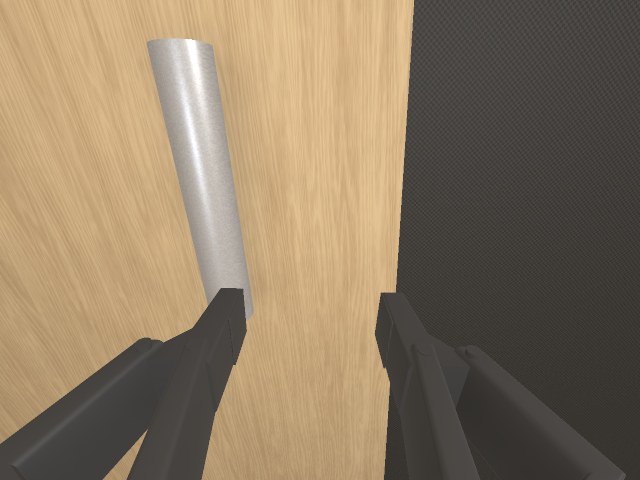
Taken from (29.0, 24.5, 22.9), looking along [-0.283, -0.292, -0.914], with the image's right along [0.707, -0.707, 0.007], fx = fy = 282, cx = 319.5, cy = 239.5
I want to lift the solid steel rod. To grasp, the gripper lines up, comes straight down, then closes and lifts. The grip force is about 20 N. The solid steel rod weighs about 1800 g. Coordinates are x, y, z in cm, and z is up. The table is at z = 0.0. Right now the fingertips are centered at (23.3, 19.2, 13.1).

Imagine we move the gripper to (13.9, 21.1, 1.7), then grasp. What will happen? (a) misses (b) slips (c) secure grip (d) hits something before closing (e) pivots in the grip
e

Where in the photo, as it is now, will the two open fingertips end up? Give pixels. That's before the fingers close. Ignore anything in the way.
(190, 277) and (255, 279)

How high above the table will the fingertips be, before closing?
1.7 cm

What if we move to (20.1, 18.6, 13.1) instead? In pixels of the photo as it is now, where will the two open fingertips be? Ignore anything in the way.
(211, 356) and (333, 359)

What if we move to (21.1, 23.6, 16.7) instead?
(47, 345) and (246, 350)

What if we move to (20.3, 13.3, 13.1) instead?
(297, 408) and (406, 410)

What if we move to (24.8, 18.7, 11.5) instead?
(280, 276) and (400, 279)
